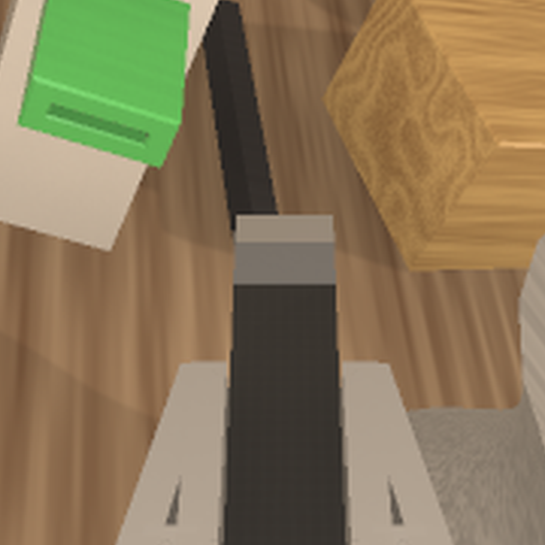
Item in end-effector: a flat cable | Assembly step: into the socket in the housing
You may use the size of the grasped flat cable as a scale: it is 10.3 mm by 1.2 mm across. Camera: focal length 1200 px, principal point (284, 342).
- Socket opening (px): (98, 125)
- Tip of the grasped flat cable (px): (284, 219)
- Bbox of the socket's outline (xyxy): [48, 105, 148, 145]
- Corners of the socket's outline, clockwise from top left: (51, 105), (148, 135), (144, 145), (48, 116)
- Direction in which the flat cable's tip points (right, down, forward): [0.00, -0.75, 0.66]
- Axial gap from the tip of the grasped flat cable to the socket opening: 9.5 mm
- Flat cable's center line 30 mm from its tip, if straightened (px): (286, 451)
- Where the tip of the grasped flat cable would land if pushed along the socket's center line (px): (284, 160)
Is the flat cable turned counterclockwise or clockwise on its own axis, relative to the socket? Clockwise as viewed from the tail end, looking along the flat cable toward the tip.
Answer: Counterclockwise
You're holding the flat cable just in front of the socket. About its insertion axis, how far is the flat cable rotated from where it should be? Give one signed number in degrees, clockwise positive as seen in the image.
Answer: -23°
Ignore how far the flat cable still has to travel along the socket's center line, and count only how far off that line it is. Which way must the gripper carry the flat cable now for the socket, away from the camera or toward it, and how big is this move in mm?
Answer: Toward the camera, 2.8 mm.
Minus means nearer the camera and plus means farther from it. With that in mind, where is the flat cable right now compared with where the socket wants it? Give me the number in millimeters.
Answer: +2.8 mm
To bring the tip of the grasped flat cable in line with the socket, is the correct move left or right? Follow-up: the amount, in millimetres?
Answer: Left, 20.5 mm
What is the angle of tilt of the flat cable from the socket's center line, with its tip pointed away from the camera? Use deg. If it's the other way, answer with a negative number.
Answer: 1
